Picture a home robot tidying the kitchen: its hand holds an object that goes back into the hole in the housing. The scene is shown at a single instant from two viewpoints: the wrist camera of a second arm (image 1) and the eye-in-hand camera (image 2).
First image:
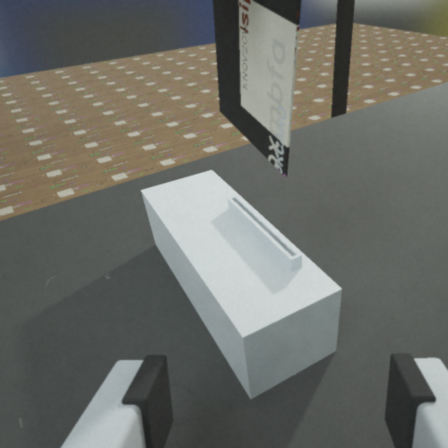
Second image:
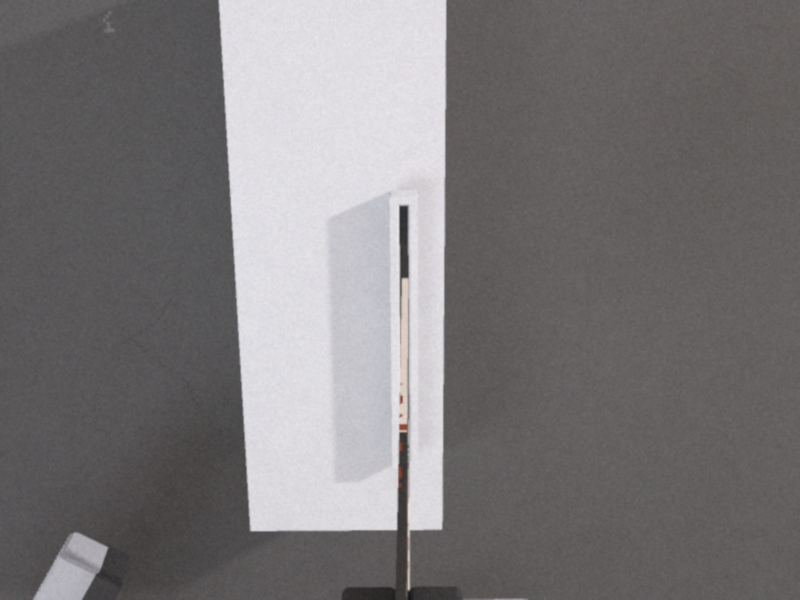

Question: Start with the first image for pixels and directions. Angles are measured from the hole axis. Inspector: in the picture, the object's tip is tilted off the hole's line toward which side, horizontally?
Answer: Left
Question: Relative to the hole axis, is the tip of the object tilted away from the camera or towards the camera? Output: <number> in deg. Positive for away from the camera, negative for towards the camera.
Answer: 9
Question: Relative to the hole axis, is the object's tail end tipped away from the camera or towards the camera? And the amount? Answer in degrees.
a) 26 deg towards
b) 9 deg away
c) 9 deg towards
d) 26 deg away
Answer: c
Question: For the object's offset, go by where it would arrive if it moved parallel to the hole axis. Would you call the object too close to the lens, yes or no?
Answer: No
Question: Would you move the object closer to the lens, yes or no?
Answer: Yes
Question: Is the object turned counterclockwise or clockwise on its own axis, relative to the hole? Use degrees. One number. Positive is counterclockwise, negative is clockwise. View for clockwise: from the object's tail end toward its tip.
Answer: 0
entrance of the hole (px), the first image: (260, 223)
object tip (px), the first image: (250, 141)
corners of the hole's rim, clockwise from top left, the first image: (232, 198), (235, 197), (295, 253), (291, 255)
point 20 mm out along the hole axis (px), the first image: (257, 183)
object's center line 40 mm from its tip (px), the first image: (249, 33)
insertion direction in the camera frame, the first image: [0.03, 0.80, 0.60]
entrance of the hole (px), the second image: (404, 338)
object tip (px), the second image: (406, 390)
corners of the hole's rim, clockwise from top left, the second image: (398, 208), (408, 208), (409, 458), (400, 458)
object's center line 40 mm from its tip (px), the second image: (404, 556)
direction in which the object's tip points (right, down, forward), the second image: [0.01, -0.46, 0.89]
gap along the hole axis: 37 mm
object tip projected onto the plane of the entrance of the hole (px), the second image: (405, 317)
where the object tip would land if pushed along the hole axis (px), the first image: (256, 218)
